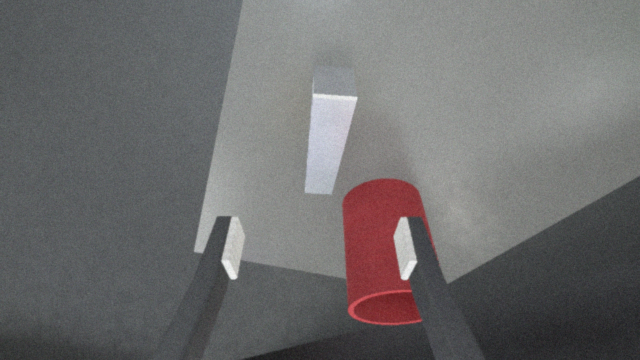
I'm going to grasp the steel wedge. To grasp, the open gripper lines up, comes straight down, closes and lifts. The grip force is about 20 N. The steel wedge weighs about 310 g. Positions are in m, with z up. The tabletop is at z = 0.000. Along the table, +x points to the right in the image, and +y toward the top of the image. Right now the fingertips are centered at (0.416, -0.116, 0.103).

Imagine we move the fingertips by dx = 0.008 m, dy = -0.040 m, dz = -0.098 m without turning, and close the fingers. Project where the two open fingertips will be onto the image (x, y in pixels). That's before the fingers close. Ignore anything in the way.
(290, 133) and (372, 133)

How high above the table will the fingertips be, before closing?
0.005 m

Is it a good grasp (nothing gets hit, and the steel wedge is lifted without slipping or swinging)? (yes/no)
yes

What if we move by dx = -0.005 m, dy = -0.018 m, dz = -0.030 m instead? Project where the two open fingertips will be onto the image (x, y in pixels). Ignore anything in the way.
(248, 192) and (366, 192)

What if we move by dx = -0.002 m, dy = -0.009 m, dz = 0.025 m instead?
(226, 307) and (397, 308)
